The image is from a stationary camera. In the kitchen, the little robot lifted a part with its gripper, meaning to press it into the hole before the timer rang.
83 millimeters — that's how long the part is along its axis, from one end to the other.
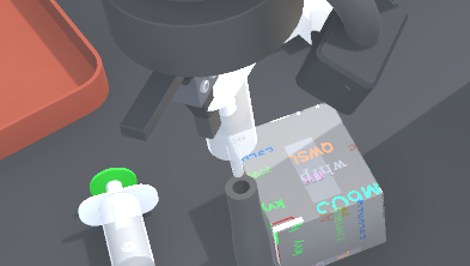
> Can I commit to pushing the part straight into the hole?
Yes. It's lined up and straight, so slide it straight in.
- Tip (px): (238, 173)
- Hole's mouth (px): (241, 187)
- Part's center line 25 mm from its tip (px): (231, 137)
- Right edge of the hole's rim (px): (249, 185)
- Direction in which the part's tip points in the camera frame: [0.05, 0.64, 0.77]
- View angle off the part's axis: 40 degrees
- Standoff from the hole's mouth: 0.0099 m
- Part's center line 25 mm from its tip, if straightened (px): (231, 137)
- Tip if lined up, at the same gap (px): (238, 173)
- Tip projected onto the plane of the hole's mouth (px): (241, 187)
